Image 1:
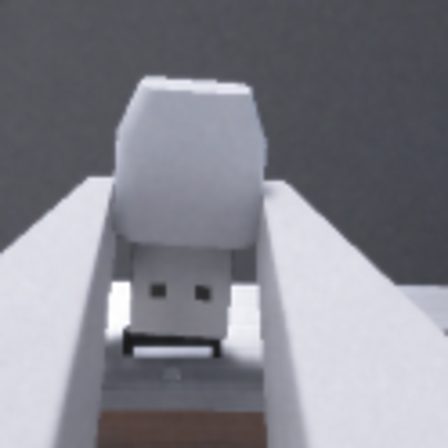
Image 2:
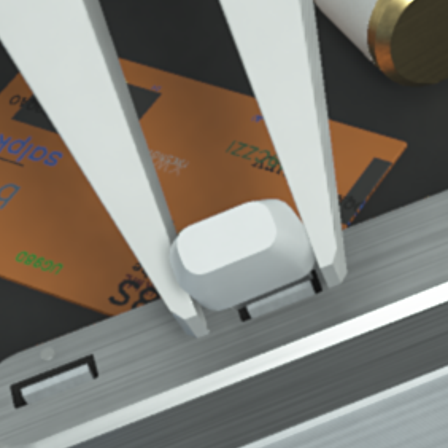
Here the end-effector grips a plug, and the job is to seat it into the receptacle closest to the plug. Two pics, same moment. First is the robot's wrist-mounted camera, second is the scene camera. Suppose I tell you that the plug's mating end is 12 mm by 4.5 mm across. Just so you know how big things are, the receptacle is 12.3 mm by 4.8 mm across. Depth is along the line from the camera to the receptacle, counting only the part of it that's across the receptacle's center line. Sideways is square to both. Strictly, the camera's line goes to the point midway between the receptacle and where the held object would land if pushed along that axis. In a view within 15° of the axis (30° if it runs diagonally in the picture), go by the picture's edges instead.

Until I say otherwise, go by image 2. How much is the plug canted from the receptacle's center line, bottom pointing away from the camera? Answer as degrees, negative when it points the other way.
+29

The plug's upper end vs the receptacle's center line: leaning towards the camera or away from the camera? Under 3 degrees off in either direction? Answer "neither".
Towards

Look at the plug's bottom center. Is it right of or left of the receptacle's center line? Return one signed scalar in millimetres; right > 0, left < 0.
-1

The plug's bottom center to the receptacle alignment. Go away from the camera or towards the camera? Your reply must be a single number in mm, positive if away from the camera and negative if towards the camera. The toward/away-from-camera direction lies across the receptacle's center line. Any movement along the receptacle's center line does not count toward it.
-1
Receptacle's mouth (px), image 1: (172, 341)
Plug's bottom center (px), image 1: (177, 330)
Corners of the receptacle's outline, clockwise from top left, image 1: (123, 325), (222, 327), (222, 357), (121, 356)
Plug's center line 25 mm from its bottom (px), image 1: (192, 128)
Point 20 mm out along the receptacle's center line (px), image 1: (173, 228)
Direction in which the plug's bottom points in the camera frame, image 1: [-0.08, 0.96, 0.28]
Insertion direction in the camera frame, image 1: [-0.03, 0.69, 0.72]
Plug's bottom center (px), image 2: (268, 280)
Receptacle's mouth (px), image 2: (278, 295)
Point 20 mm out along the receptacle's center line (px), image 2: (238, 203)
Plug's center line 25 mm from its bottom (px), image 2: (234, 245)
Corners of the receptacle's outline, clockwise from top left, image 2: (234, 299), (315, 268), (323, 291), (241, 322)
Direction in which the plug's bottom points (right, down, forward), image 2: [-0.02, 0.22, 0.97]
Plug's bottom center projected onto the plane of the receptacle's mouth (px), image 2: (273, 293)
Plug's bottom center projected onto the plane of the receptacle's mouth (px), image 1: (177, 345)

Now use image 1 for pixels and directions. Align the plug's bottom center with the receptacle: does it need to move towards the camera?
No

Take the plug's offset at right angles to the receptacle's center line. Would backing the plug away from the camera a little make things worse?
No
